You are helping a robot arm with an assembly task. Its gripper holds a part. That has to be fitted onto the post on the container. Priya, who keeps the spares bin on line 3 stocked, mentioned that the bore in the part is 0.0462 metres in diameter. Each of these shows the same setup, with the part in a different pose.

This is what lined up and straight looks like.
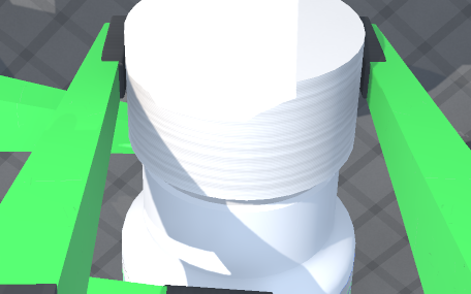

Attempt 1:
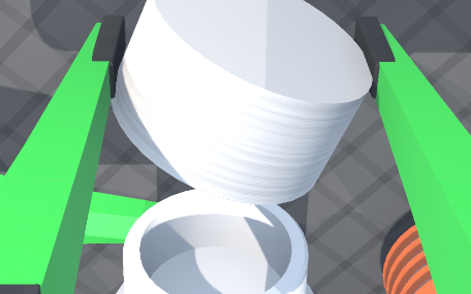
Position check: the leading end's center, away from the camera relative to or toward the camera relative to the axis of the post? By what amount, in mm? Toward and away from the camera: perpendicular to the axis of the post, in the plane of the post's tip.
0.4 mm away

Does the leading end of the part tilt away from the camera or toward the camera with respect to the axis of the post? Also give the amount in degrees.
0 deg
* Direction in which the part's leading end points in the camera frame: [-0.39, 0.84, 0.37]

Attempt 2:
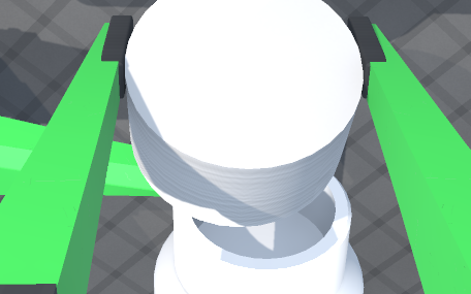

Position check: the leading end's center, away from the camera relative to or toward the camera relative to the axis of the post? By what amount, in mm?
0.5 mm toward

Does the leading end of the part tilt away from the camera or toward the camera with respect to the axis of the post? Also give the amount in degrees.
21 deg away
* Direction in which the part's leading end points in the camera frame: [-0.06, 0.67, 0.74]

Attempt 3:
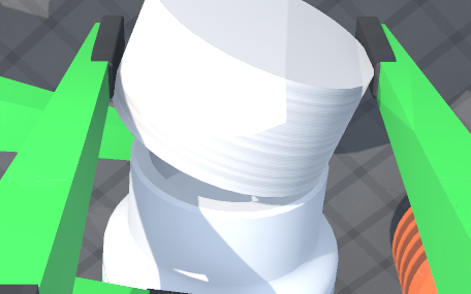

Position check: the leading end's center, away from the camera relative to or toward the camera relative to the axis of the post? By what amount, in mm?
0.6 mm toward

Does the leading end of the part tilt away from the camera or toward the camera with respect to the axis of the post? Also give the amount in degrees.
3 deg toward
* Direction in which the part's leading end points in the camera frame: [-0.38, 0.87, 0.31]

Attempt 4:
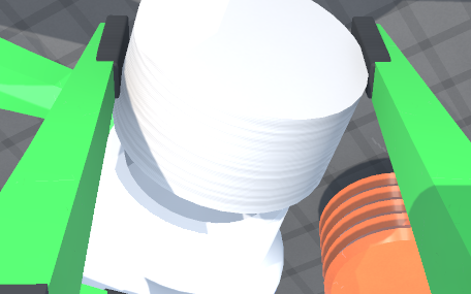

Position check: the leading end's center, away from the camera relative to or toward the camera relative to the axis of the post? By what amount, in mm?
2.1 mm away

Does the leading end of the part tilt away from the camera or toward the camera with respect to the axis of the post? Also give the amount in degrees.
0 deg
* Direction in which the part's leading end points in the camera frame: [-0.28, 0.82, 0.49]

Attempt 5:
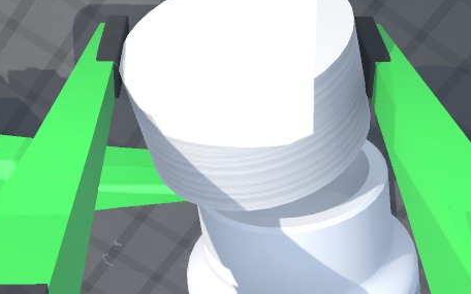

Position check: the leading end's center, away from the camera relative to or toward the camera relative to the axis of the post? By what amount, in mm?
0.4 mm toward

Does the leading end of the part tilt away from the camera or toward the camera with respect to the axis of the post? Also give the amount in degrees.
11 deg away
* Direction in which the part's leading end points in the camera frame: [0.21, 0.84, 0.49]

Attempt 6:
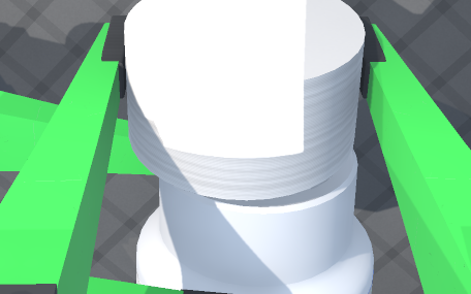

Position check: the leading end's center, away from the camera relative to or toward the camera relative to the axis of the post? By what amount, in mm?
0.2 mm away

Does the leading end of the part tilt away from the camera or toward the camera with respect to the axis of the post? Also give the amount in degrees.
6 deg away
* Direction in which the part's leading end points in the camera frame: [-0.02, 0.91, 0.40]

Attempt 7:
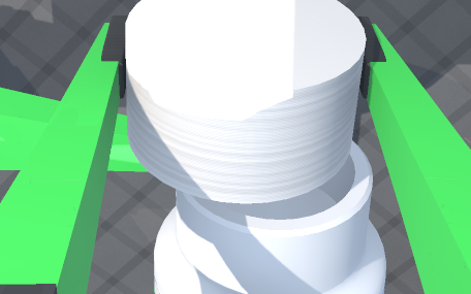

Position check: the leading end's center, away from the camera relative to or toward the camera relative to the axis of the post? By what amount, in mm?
1.3 mm away

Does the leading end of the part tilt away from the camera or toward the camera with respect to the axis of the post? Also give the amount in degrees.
2 deg away
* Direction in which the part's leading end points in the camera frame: [-0.05, 0.90, 0.43]
